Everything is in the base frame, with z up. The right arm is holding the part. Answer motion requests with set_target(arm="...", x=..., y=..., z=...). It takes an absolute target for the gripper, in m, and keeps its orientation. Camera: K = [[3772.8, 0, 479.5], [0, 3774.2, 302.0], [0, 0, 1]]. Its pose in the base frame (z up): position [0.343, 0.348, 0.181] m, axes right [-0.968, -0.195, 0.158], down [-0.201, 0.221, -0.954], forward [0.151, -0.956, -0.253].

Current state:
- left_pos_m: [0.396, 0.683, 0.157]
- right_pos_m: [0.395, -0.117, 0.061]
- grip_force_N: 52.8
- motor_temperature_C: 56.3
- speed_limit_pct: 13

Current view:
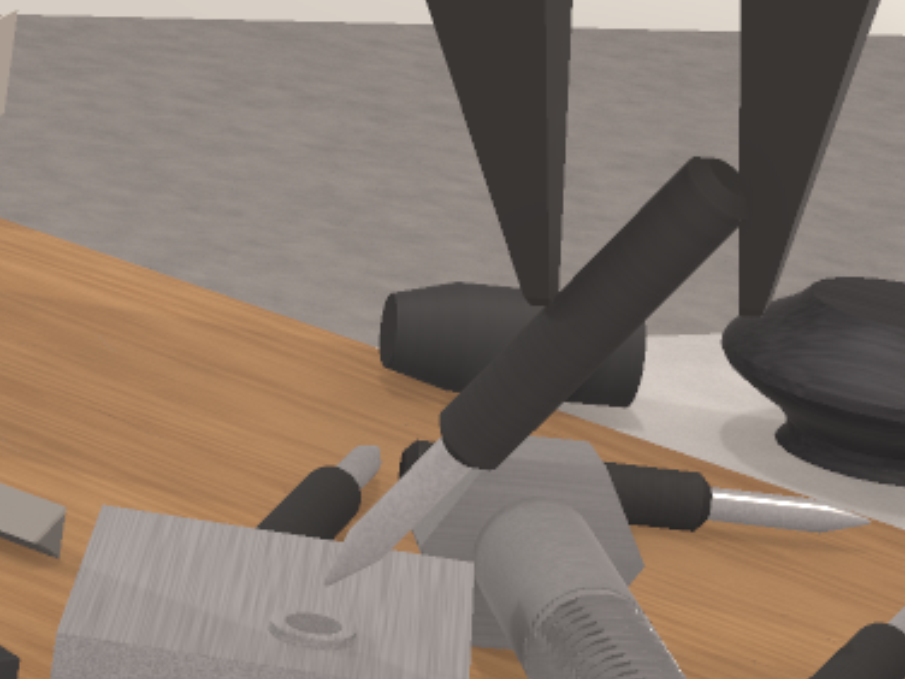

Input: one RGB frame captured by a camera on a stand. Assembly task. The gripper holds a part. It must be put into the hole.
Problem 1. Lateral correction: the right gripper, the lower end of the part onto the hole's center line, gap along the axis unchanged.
set_target(arm="right", x=0.396, y=-0.119, z=0.061)
